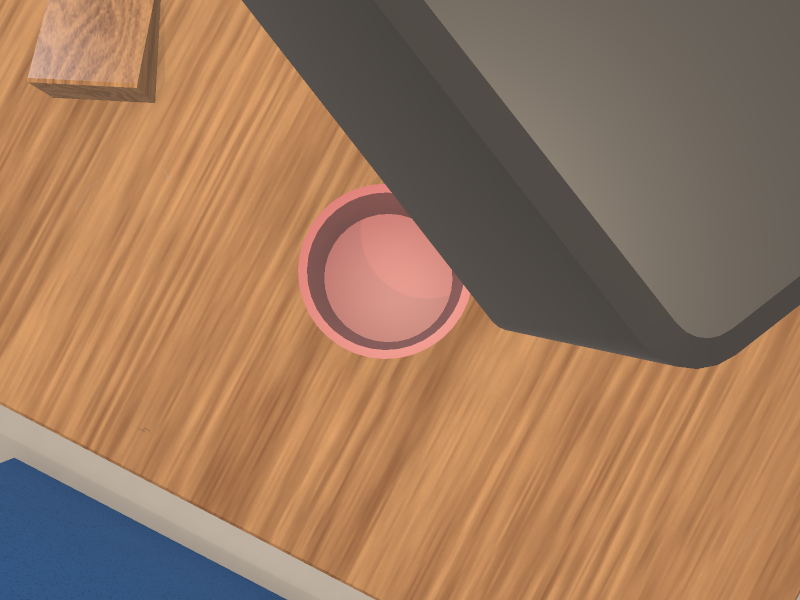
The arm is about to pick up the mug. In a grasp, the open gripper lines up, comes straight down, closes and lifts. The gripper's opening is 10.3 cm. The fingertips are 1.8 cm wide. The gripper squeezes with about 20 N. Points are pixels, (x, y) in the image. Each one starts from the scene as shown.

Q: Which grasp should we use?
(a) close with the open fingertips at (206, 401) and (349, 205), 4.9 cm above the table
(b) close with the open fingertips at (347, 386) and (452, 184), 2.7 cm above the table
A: (b)
